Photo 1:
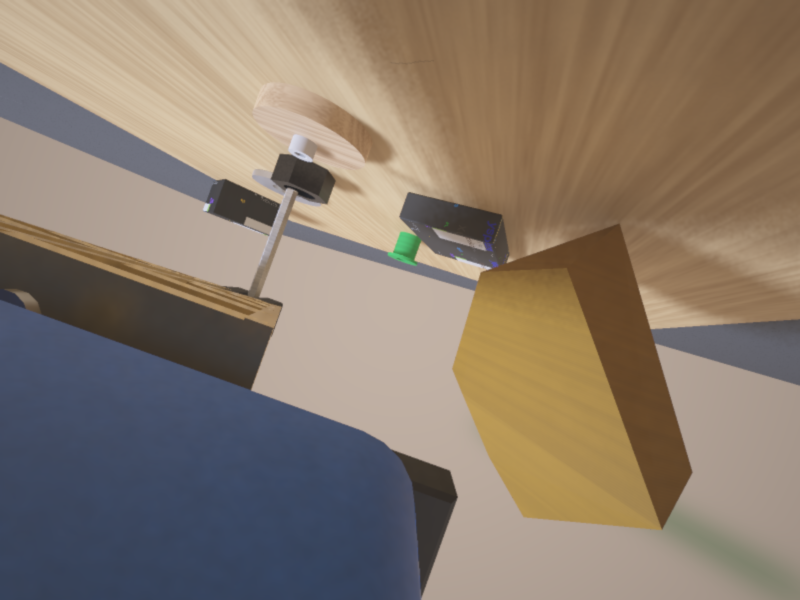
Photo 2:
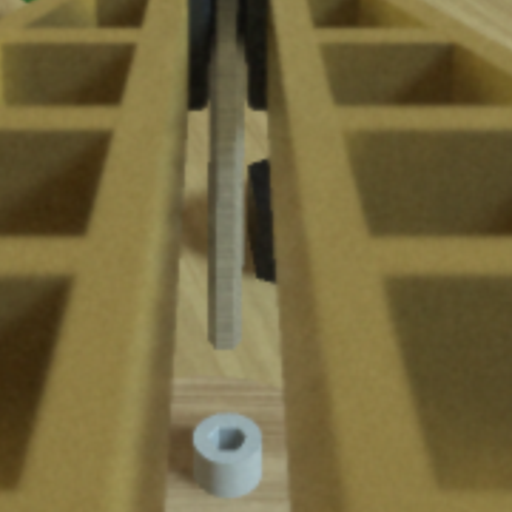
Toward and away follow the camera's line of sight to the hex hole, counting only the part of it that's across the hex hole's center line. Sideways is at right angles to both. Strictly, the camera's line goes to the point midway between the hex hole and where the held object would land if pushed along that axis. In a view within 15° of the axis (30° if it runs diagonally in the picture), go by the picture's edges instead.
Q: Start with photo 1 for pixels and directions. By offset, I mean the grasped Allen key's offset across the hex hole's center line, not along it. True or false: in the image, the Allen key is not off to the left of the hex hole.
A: True

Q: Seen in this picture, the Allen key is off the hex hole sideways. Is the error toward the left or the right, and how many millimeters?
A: Toward the right, 1.3 mm

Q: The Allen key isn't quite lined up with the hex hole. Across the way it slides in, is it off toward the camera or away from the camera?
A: away
